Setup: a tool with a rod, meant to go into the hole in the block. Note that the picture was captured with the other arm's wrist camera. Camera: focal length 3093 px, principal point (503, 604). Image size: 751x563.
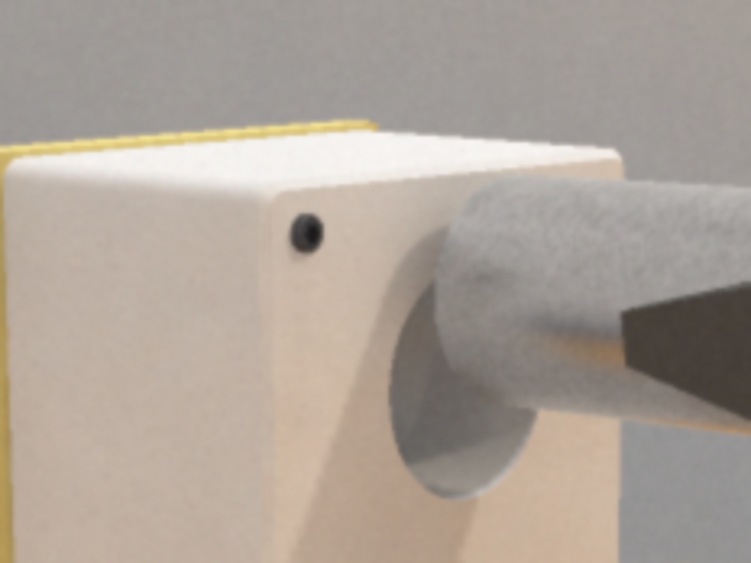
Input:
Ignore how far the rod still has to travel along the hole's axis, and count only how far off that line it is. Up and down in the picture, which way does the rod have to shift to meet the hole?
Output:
Down
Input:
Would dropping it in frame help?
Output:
Yes
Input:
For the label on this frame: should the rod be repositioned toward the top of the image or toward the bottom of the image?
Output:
Bottom
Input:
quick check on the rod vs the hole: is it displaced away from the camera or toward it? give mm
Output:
toward the camera, 1.7 mm
